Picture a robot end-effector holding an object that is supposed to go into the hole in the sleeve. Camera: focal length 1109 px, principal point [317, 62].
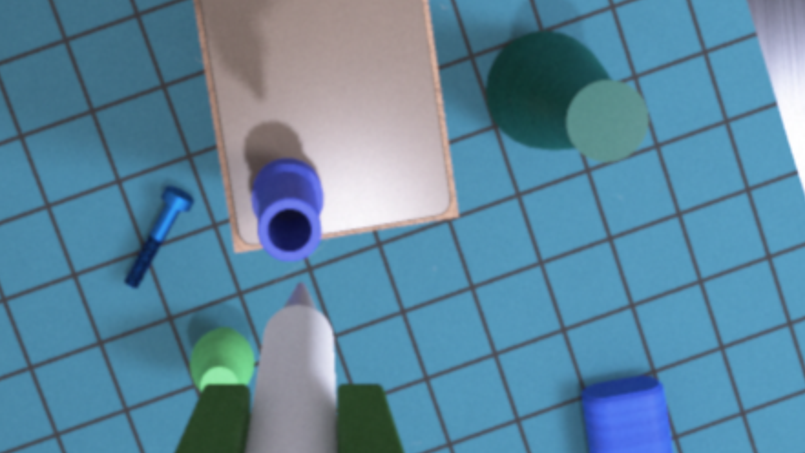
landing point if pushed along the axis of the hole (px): [296, 230]
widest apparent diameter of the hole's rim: 45 px
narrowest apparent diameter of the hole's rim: 44 px
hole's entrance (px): [289, 230]

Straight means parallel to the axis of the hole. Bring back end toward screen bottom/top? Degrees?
Toward screen bottom, 1.8°

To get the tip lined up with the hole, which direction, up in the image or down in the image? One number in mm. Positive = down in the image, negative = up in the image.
0.0
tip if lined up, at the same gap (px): [293, 287]
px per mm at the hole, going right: 4.3
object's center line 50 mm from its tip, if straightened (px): [309, 387]
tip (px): [301, 287]
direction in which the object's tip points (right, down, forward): [0.00, -0.06, 1.00]

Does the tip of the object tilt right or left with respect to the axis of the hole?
right

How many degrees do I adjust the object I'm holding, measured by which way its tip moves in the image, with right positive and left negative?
-2.3°
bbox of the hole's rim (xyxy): [267, 208, 312, 252]
